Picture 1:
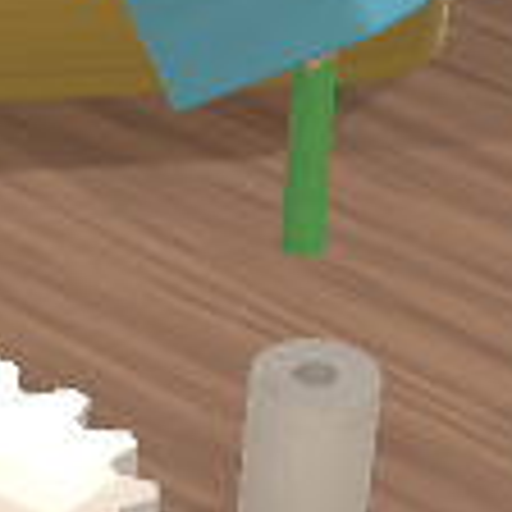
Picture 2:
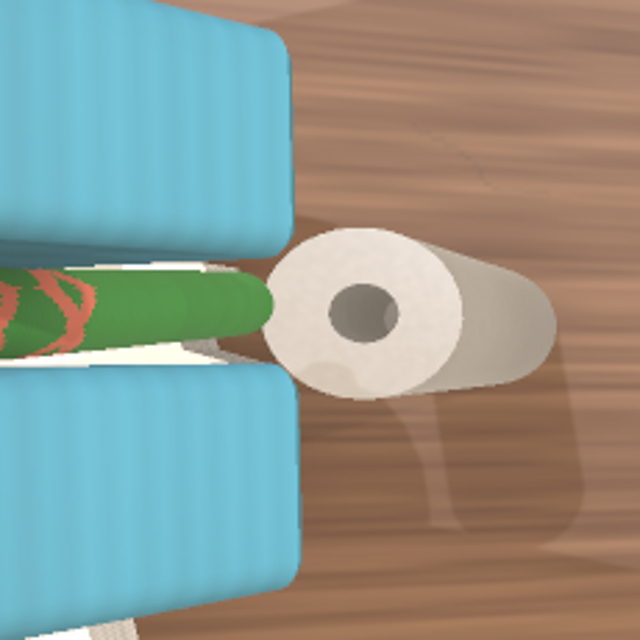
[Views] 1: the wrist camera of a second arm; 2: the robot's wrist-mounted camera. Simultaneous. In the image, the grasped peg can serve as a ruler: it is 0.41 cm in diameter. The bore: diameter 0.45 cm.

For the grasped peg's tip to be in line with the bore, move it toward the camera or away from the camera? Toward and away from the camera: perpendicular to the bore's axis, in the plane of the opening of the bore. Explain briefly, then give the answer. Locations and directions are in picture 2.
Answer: Picture 2: tip at (235, 303), bore at (364, 313)
Picture 1: tip at (302, 245), bore at (316, 374)
Let g be the gap along the axis, d the offset away from picture 2's camera, and s the offset downward in picture 2
s ≈ 0.2 mm
In picture 2 it looks 6.7 mm out along the axis: 0.27 g + 0.96 d = 6.7
In picture 1 it looks 12.3 mm out along the axis: 0.84 g + 0.35 d - 0.42 s = 12.3
Solving: g = 13.4 mm, d = 3.2 mm
Answer: Toward
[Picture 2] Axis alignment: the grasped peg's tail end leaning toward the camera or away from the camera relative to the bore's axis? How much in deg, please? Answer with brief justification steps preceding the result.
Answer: Tip at (235, 303)
20 mm back along its center line: (56, 311)
If it were straight, that would be at (54, 286)
The difference has a component of 4.9 px toward the camera
At about 26.76 px/mm, that's 4.9 / 26.76 = 0.2 mm
Its tail end leans asin(0.2 / 20) = 1° that way, so its tip points away from the camera
Answer: Toward, 1°
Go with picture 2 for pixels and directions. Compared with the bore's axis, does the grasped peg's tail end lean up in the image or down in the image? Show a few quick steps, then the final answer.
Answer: Tip at (235, 303)
20 mm back along its center line: (56, 311)
If it were straight, that would be at (54, 286)
The difference has a component of 24.7 px down in the image
At about 21.15 px/mm, that's 24.7 / 21.15 = 1.2 mm
Its tail end leans asin(1.2 / 20) = 3° that way, so its tip points up in the image
Answer: Down
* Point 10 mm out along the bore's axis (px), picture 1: (325, 288)
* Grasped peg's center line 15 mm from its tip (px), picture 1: (310, 112)
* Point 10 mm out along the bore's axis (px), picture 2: (315, 308)
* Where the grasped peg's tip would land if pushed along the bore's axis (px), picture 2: (312, 310)
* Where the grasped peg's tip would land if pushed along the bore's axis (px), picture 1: (291, 361)
